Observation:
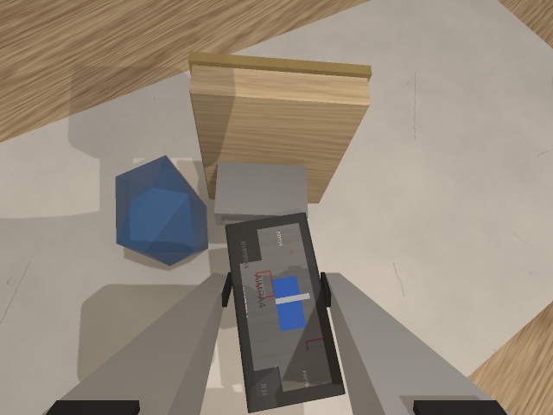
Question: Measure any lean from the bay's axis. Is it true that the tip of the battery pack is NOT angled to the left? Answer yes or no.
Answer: no

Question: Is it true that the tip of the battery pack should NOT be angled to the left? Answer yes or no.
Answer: yes

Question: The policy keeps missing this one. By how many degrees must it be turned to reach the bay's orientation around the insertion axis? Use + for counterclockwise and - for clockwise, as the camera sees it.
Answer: -6°

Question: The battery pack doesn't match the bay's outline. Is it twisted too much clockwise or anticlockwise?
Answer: anticlockwise

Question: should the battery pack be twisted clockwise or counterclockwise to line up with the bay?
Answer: clockwise

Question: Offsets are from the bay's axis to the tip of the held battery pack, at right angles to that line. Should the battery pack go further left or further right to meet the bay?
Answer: left

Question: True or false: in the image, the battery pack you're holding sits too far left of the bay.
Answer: False

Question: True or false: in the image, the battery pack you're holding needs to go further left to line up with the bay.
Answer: True

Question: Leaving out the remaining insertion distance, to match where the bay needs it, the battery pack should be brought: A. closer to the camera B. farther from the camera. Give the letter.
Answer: B
